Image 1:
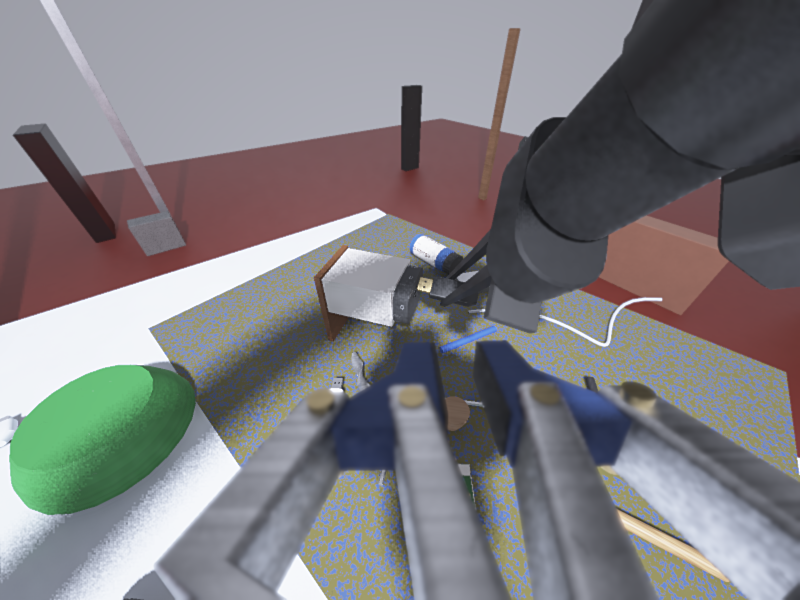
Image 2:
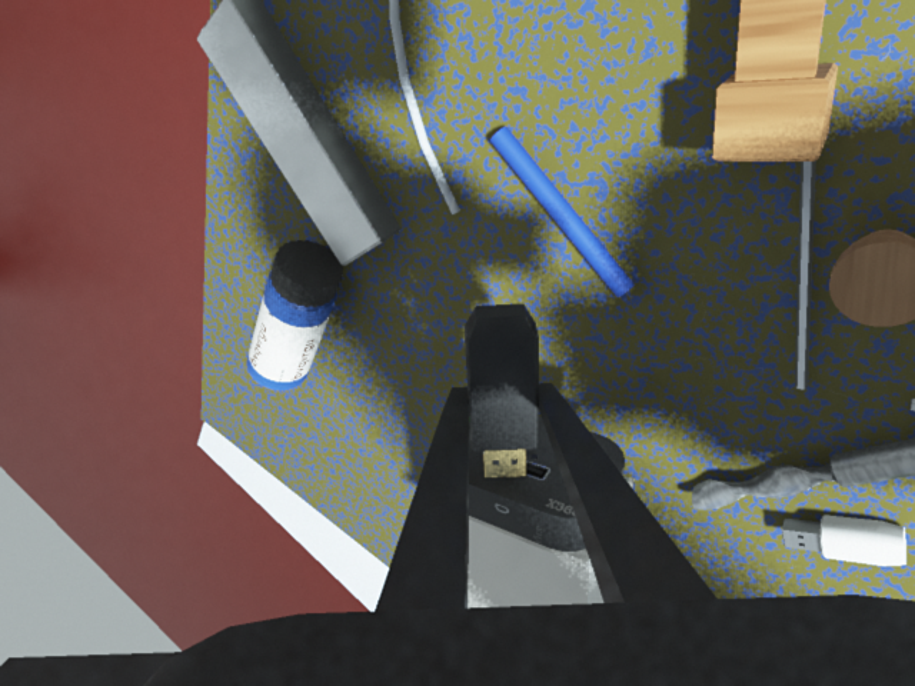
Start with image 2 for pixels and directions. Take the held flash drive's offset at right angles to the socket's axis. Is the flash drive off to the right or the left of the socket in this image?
The left

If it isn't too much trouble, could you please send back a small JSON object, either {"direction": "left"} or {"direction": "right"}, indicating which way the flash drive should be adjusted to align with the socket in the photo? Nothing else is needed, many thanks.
{"direction": "right"}

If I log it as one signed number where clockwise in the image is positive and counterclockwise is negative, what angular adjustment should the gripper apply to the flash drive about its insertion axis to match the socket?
31°

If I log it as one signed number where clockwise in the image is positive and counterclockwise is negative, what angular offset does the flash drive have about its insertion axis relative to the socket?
-31°

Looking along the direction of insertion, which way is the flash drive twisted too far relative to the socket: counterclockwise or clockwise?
counterclockwise

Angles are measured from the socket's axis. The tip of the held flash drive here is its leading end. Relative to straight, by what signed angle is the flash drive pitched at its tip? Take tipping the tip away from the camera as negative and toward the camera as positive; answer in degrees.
+3°

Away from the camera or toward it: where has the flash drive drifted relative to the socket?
Toward it

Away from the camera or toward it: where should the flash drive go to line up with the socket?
Away from it
